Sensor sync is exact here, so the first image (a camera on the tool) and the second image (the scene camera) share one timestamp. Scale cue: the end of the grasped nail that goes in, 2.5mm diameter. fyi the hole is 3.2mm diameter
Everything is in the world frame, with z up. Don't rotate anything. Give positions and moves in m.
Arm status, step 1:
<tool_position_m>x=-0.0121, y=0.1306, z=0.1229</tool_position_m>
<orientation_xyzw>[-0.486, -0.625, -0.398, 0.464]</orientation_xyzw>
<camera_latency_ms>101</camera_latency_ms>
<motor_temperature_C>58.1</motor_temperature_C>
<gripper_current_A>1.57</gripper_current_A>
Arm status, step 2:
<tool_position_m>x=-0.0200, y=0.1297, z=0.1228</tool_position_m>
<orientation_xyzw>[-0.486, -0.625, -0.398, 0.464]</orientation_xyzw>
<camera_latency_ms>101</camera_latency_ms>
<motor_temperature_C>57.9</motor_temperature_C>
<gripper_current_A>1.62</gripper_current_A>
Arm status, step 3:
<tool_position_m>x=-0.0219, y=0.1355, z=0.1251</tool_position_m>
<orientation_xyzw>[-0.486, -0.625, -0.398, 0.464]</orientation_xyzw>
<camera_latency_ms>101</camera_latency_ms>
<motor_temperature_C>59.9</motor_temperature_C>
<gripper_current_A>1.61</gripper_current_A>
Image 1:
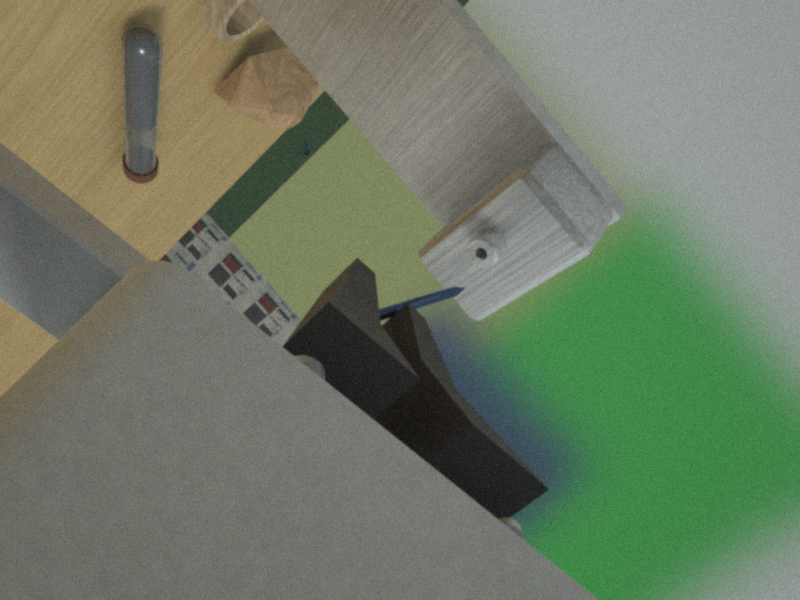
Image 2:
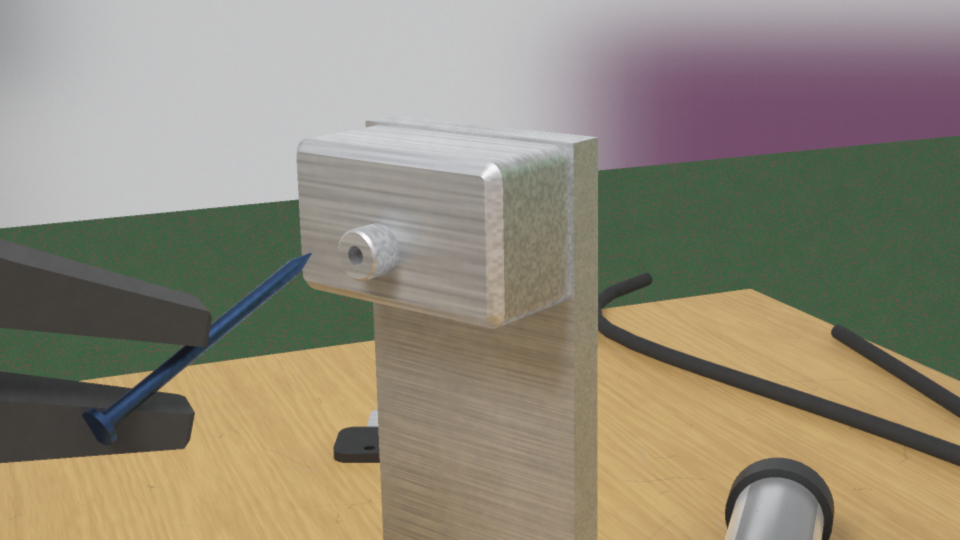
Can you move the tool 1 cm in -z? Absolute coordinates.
x=-0.0219, y=0.1355, z=0.1151
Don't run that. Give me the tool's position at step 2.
x=-0.0200, y=0.1297, z=0.1228
